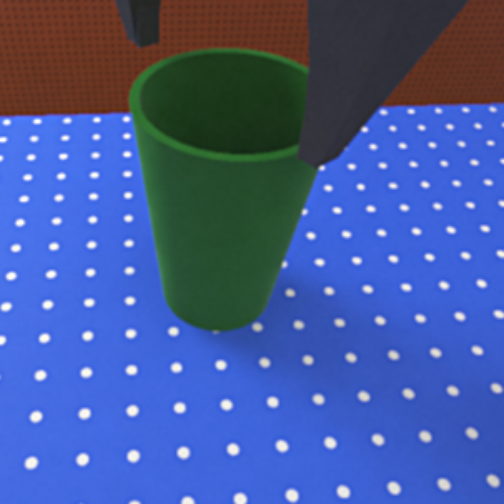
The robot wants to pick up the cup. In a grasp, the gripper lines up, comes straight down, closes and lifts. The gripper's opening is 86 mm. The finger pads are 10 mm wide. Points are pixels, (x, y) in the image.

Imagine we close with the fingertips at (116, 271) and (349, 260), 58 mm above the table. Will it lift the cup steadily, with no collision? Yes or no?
No
